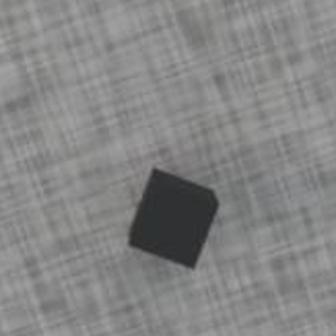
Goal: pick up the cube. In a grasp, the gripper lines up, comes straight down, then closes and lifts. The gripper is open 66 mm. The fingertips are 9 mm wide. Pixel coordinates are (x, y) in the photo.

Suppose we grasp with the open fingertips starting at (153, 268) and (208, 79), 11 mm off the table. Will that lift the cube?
Yes.
